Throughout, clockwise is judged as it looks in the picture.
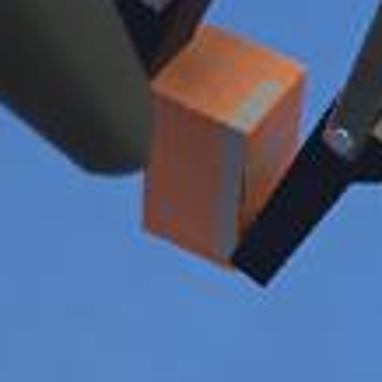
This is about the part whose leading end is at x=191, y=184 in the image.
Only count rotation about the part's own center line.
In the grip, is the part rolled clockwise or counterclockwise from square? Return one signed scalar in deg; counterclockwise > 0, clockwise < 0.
19
